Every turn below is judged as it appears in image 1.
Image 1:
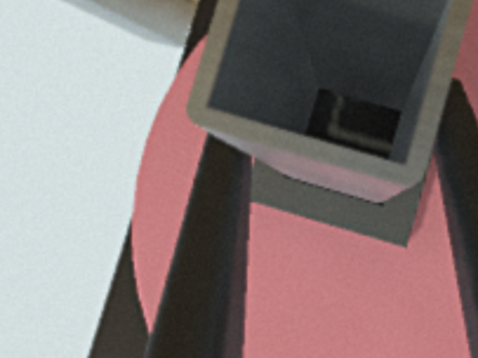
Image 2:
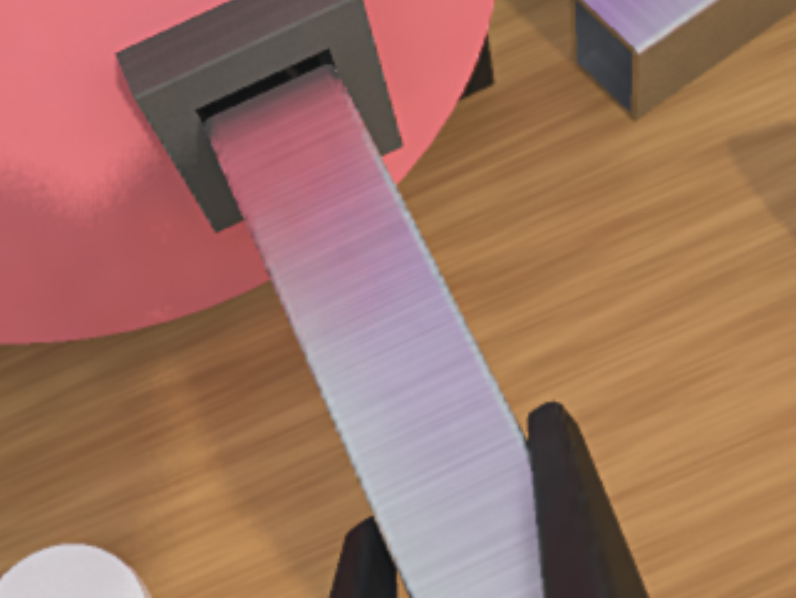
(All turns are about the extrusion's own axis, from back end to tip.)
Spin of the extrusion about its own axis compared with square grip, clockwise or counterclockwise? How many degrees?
Clockwise, 21°
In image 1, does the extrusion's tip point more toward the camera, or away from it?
Away
